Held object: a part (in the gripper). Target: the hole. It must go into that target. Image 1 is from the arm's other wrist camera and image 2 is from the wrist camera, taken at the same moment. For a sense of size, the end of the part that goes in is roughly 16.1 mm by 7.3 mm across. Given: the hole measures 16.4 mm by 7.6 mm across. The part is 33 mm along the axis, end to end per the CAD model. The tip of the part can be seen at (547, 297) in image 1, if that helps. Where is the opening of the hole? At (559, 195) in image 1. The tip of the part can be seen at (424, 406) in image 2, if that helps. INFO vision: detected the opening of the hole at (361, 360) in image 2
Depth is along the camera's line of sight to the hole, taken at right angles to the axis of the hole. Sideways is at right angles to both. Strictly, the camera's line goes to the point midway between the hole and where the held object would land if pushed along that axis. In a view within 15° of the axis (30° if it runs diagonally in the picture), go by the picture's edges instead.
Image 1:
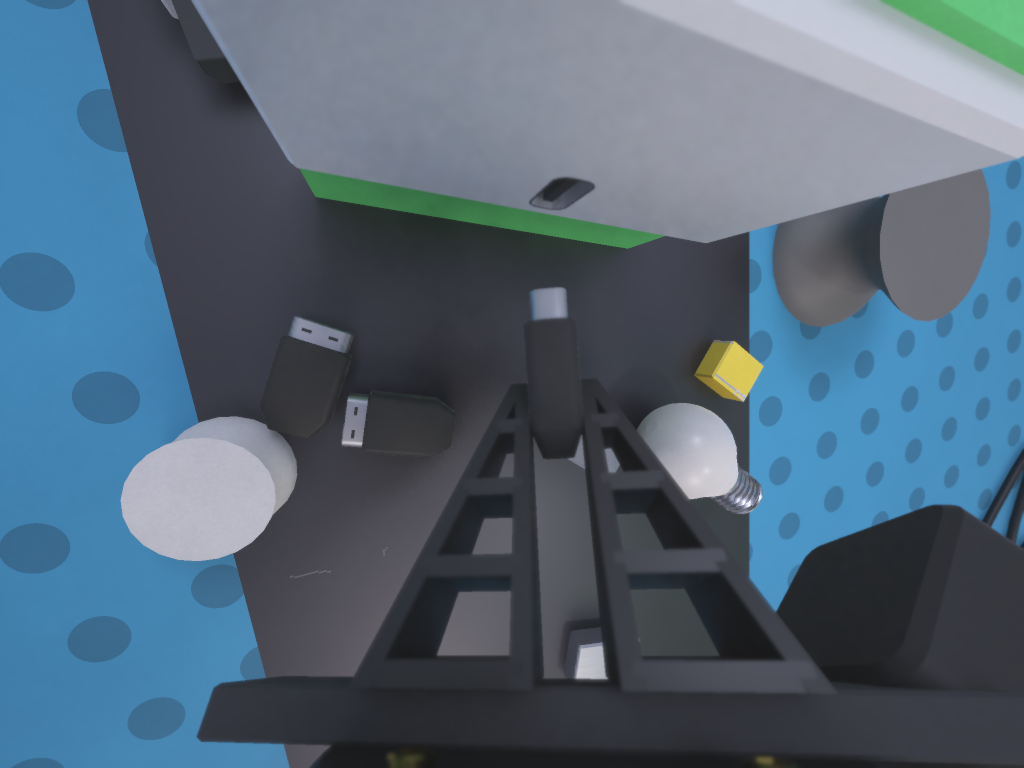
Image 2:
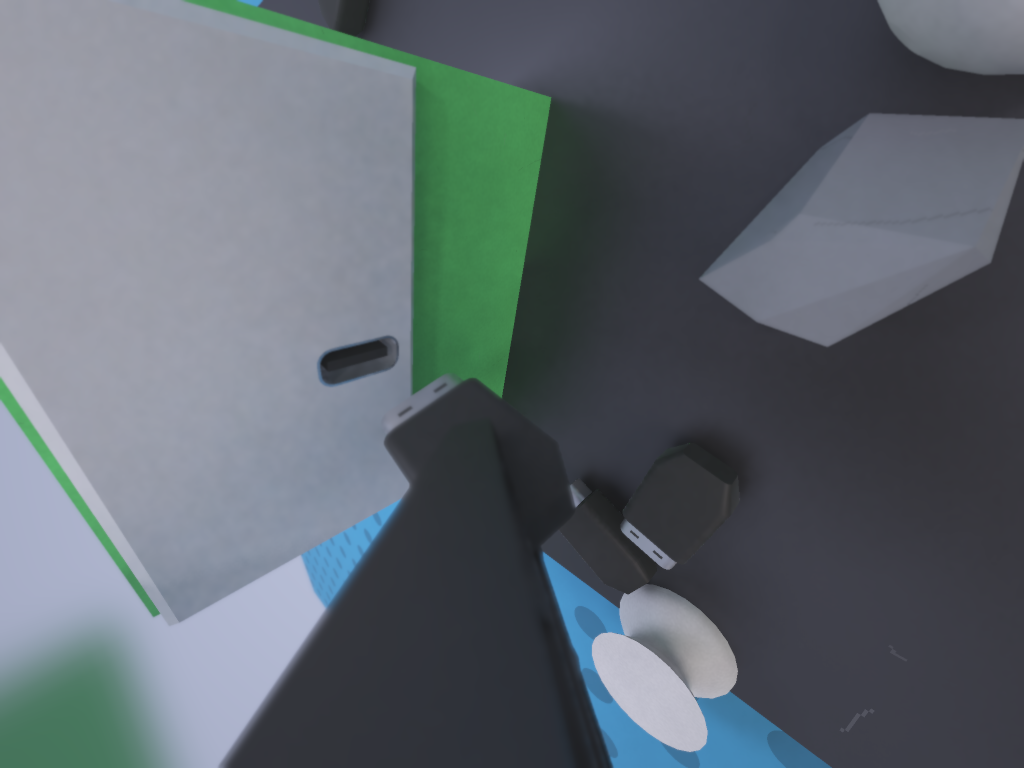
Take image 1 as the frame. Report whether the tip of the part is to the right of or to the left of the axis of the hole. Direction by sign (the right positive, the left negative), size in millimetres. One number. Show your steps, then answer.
Leading end at (547, 297), hole at (559, 195)
Gap along the axis ≈ 19.8 mm
Pushed straight in, it lands at (555, 197)
Its miss has a component of 3.7 px to the left
Scale that way ≈ 4.99 px/mm
Offset = 3.7 / 4.99 = 0.7 mm
So: -0.7
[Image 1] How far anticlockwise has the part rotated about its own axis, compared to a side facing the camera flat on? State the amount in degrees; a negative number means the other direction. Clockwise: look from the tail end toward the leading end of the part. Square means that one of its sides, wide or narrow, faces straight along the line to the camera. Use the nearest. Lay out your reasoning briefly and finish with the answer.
Across its leading end, its midline runs from (530, 298) to (565, 295)
Square to the camera, that would run from (530, 298) to (565, 295)
So it's rolled about 0°
So: 0
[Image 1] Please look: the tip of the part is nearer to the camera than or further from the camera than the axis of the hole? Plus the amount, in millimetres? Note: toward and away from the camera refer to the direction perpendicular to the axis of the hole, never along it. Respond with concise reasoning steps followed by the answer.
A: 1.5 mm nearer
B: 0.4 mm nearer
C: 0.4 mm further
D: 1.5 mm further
Image 1: leading end at (547, 297), hole at (559, 195)
Image 2: leading end at (424, 406), hole at (361, 360)
Let g be the gap along the axis, d the offset away from image 1's camera, and s the offset to the right in image 1
s ≈ -0.7 mm
In image 1 it looks 19.2 mm out along the axis: 0.94 g + 0.34 d = 19.2
In image 2 it looks -1.3 mm across the axis (down is positive): -0.97 d - 0.24 s = -1.3
Solving: g = 19.9 mm, d = 1.5 mm
So: D
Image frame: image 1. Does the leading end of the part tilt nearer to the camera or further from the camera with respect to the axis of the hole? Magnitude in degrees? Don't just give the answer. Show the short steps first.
If it were straight, the part would be seen about 84° from end-on
It's seen about 77° from end-on
Its tail end leans 84 - 77 = 7° nearer to the camera, so its leading end points further from the camera
So: 7° further
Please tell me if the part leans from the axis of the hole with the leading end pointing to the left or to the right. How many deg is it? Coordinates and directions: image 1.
9° left
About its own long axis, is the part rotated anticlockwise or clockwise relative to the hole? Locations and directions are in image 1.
Anticlockwise
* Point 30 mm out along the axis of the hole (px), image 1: (547, 346)
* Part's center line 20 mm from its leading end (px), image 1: (554, 392)
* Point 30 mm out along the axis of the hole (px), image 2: (451, 440)
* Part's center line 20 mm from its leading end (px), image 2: (483, 470)
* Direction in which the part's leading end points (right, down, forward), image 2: [-0.59, -0.43, 0.68]
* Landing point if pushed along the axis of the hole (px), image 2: (369, 358)
